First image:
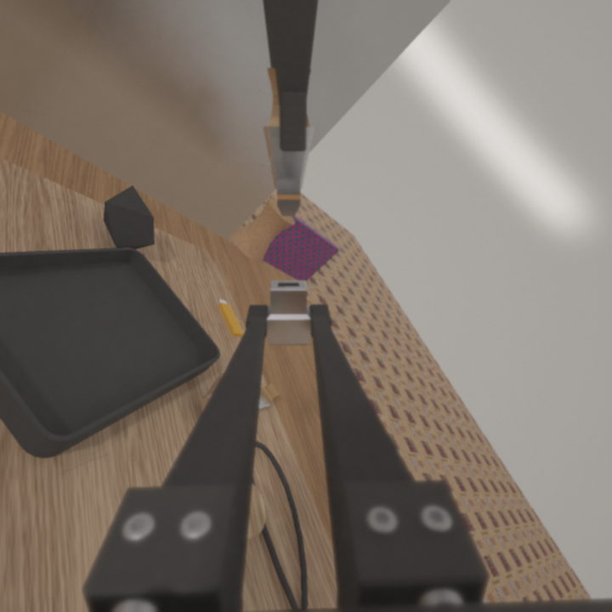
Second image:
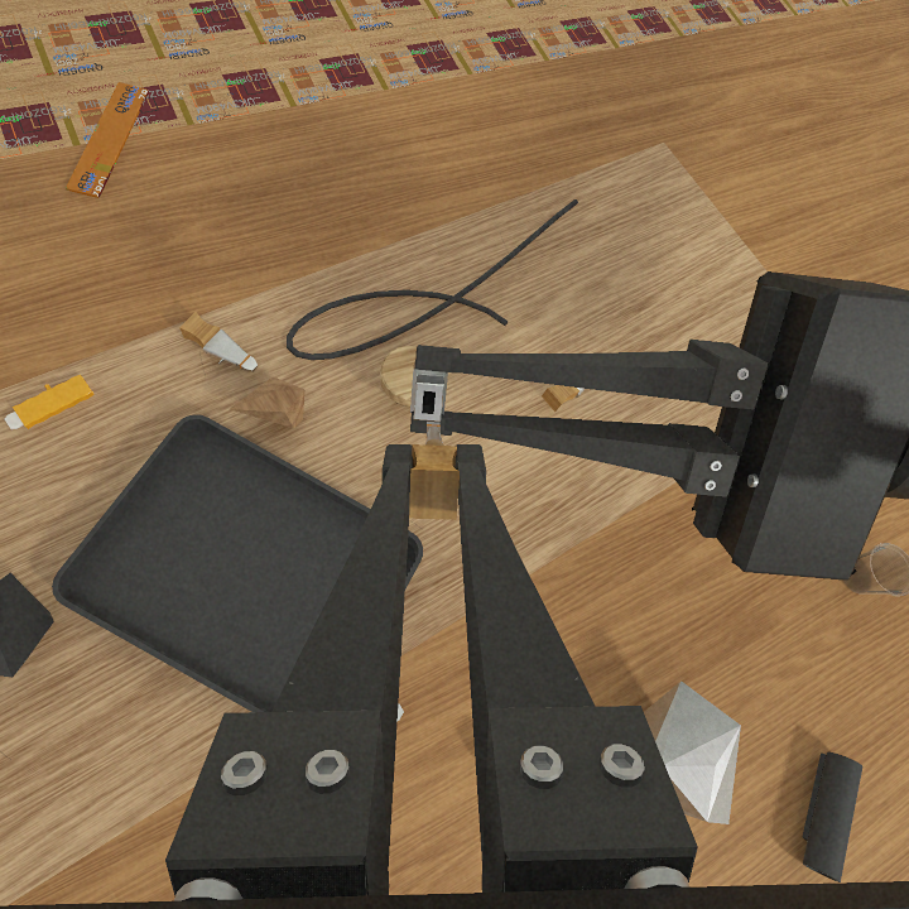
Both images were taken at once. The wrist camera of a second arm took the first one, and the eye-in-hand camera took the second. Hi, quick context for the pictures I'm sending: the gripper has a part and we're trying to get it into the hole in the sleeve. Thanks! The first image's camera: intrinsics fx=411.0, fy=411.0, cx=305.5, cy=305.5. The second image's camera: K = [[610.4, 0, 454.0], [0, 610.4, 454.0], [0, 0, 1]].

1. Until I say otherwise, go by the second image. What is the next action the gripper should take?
Roll the part 2.5 degrees clockwise, as seen from its rear end. Shift the part 1 mm left. Then slide it straight in.

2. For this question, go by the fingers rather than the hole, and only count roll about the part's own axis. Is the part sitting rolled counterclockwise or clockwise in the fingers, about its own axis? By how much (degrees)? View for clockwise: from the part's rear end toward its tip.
clockwise, 2.8 degrees
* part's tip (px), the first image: (288, 215)
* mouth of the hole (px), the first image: (288, 284)
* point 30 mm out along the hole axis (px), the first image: (288, 205)
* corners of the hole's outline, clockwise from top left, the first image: (277, 282), (299, 282), (299, 286), (277, 286)
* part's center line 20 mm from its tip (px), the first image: (288, 156)
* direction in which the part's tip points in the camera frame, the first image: [-0.02, 0.91, 0.41]
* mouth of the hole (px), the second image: (428, 402)
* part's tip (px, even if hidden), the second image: (432, 430)
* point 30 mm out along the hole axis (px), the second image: (428, 433)
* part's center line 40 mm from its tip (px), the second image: (433, 486)
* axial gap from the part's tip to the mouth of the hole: 27 mm
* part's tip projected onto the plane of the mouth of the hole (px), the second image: (432, 402)
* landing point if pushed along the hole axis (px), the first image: (288, 285)
